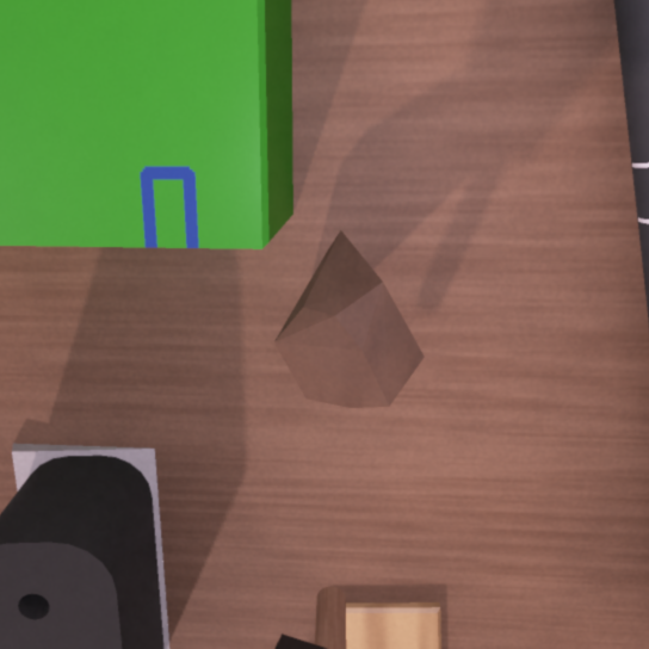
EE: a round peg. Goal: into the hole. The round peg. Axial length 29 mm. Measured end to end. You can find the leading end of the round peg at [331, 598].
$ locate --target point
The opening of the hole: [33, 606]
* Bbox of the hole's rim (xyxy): [18, 593, 49, 619]
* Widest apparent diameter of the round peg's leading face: 29 px
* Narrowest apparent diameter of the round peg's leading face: 24 px
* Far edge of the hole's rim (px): [31, 619]
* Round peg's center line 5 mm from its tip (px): [330, 626]
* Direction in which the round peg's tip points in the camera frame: [0.04, -0.24, 0.97]
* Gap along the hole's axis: 2 mm
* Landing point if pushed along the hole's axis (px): [330, 590]
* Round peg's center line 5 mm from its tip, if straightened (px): [333, 626]
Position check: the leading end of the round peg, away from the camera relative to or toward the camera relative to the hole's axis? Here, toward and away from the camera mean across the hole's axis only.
Toward
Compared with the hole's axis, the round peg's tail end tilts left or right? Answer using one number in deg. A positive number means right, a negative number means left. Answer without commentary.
-4.7
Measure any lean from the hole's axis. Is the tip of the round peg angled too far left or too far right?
Too far right
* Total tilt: 4.7°
